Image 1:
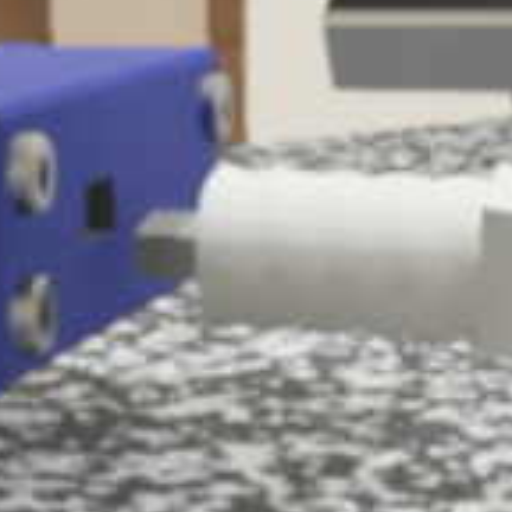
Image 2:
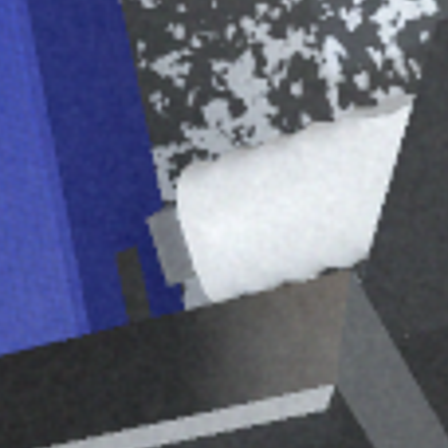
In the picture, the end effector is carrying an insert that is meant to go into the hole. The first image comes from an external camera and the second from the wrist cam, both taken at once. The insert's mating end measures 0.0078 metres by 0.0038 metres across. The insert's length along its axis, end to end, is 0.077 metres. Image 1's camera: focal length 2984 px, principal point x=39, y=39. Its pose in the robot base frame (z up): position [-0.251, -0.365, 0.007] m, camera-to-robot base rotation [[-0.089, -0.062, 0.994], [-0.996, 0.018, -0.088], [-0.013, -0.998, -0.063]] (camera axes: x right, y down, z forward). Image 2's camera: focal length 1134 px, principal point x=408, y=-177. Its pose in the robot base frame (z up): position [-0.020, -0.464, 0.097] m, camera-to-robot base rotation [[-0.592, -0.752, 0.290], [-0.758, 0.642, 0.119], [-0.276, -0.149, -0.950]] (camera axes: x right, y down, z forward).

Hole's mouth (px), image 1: x=100, y=208
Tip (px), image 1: x=144, y=243
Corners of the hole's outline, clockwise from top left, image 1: x=85, y=185, x=114, y=174, x=115, y=231, x=85, y=244
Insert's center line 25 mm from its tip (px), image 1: x=440, y=258
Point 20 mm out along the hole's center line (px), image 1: x=335, y=214
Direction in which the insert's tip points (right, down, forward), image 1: [-0.97, -0.03, 0.25]
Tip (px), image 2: x=163, y=246
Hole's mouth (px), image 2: x=134, y=290
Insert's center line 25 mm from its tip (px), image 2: x=362, y=183
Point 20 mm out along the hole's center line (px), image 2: x=295, y=249
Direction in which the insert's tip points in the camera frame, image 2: [-0.92, 0.35, 0.18]
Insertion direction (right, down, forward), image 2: [-0.92, 0.31, 0.22]
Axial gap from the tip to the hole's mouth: 2.8 mm
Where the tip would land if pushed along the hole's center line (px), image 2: x=142, y=252
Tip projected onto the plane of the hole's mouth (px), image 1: x=112, y=242
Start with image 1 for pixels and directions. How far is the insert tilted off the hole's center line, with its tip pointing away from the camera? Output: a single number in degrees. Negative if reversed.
-3
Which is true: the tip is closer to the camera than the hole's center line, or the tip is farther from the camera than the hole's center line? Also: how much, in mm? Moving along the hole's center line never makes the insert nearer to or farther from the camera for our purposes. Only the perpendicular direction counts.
Farther, 3.9 mm
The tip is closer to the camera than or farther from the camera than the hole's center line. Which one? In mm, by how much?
Farther, 3.9 mm
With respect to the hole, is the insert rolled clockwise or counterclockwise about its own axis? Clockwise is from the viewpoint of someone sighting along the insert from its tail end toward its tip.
Counterclockwise
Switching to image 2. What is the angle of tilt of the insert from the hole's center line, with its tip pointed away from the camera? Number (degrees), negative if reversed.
-1
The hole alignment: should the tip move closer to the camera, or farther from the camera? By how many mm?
Closer, 3.0 mm
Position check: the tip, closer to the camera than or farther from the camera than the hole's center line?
Farther
